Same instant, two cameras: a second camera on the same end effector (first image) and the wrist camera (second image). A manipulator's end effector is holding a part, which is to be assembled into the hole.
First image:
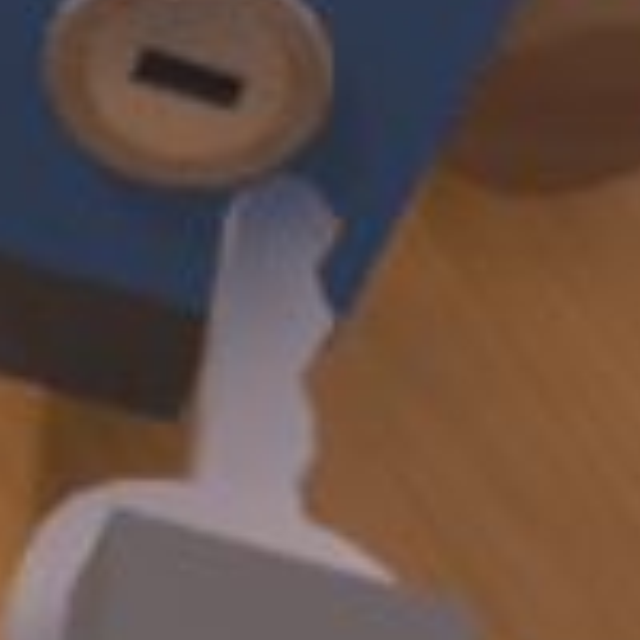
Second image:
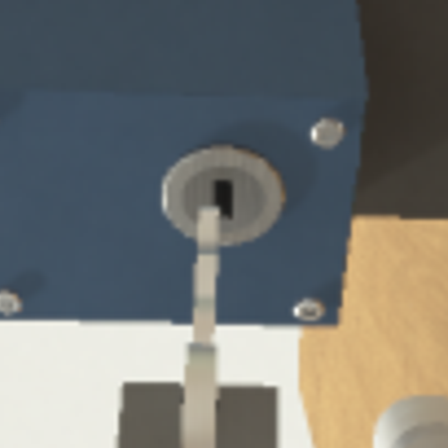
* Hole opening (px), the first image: (188, 79)
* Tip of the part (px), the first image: (289, 194)
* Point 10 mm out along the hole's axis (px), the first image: (183, 177)
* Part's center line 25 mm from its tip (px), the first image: (254, 465)
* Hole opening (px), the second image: (223, 199)
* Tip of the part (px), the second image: (209, 212)
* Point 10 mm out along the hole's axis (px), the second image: (222, 241)
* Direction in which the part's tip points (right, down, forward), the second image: [0.00, -0.79, 0.61]
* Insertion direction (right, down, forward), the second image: [-0.01, -0.74, 0.67]
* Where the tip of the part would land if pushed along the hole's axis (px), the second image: (210, 165)
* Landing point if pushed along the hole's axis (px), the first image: (291, 84)
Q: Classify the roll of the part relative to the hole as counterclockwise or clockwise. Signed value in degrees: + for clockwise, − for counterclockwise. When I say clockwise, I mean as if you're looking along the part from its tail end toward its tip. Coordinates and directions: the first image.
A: +1
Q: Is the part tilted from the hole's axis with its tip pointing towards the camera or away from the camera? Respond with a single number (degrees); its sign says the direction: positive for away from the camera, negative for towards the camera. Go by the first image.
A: +2
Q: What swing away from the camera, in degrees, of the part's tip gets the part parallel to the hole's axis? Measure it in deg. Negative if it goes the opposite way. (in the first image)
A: -2
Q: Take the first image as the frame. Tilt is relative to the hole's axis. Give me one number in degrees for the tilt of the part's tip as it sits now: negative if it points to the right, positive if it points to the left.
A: -4°
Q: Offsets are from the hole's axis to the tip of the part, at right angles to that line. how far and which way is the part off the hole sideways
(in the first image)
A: 6.7 mm right
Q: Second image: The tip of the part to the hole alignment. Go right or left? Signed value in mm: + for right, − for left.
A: +2.1
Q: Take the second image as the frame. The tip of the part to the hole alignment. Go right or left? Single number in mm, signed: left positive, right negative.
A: -2.1
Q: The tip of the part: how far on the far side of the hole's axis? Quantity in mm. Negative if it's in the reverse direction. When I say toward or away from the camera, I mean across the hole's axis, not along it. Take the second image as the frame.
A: -6.4
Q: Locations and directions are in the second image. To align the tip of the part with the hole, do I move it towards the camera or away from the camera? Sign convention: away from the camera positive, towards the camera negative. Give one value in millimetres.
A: +6.4
